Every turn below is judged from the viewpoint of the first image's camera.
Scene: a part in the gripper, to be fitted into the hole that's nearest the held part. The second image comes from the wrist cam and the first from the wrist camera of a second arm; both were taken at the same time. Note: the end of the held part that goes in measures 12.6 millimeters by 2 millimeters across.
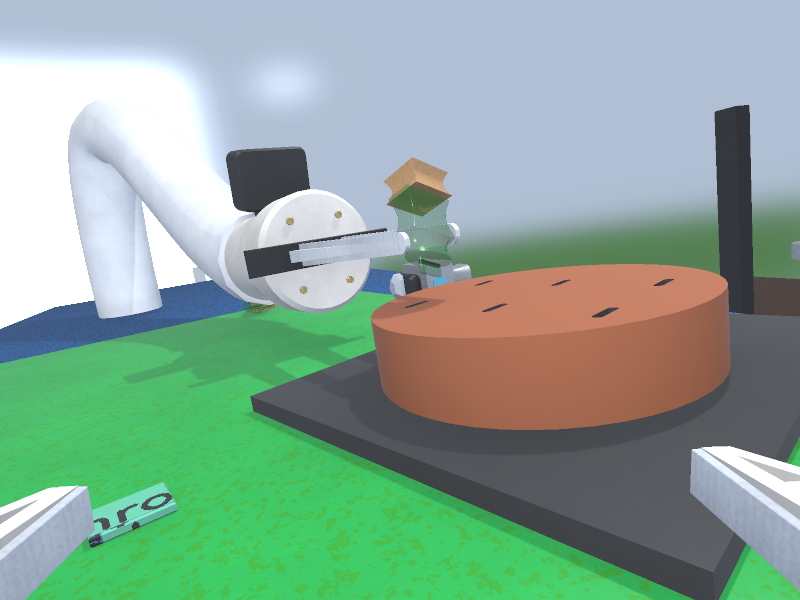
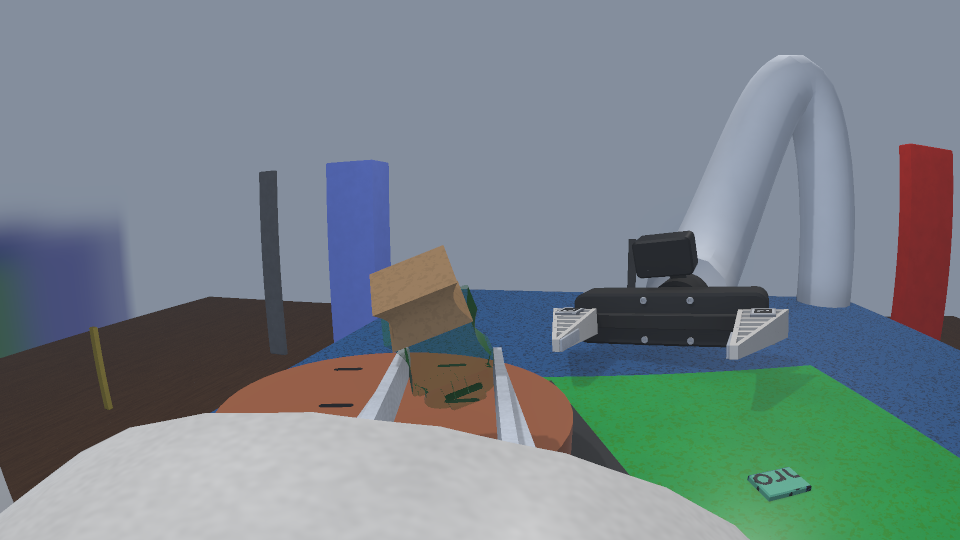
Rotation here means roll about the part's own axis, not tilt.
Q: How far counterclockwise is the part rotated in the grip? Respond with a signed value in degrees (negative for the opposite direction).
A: -13.5
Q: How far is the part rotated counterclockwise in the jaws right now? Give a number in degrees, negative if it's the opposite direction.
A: -13.5
